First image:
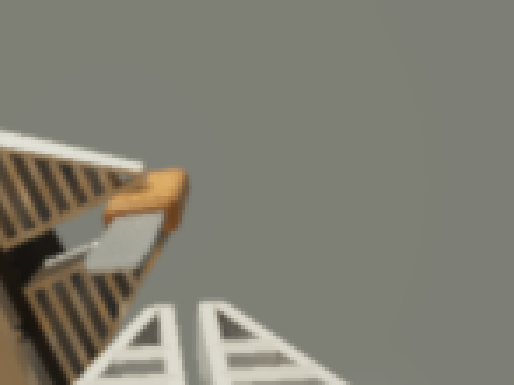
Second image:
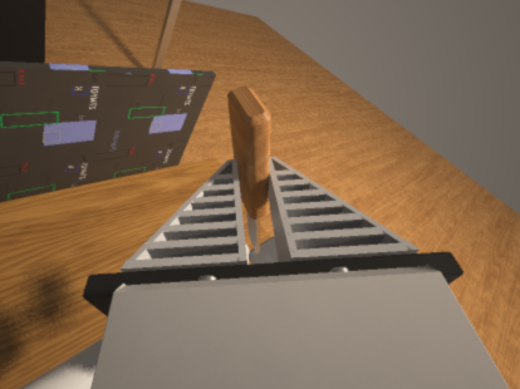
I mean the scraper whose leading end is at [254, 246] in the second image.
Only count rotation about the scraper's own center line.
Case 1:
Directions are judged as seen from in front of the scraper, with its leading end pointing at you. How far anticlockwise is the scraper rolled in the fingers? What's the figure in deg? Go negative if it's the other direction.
-17

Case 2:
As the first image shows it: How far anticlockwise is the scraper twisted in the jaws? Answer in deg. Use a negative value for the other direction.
-17

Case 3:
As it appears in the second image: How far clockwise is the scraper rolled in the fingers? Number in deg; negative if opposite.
-17

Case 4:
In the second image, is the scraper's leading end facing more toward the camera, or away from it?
Away
